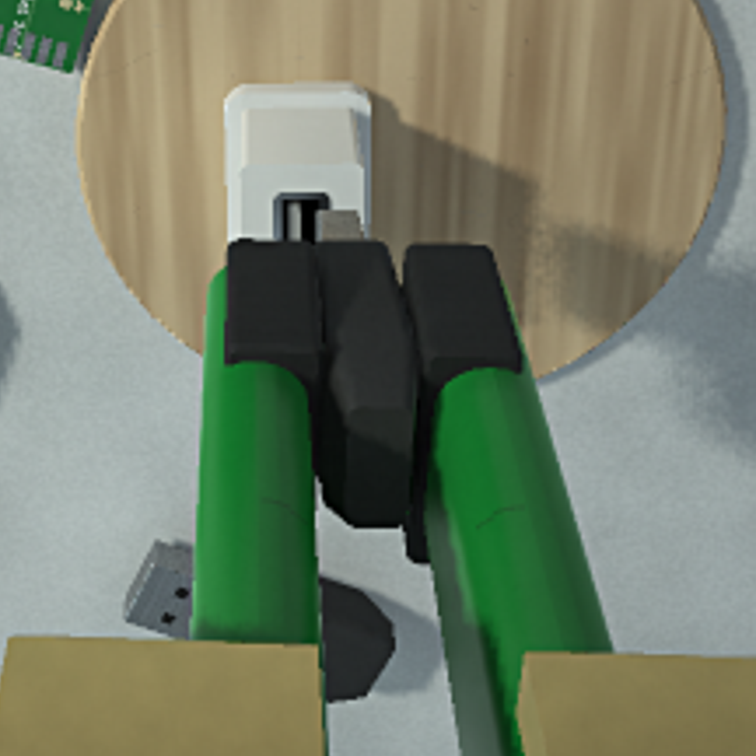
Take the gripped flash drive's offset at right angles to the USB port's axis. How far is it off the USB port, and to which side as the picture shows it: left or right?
4 mm to the right
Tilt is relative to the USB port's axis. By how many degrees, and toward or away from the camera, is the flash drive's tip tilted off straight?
9 degrees, away from the camera.
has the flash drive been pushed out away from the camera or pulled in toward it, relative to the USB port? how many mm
pulled in toward the camera, 1 mm
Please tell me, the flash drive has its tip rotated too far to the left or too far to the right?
Too far to the left.
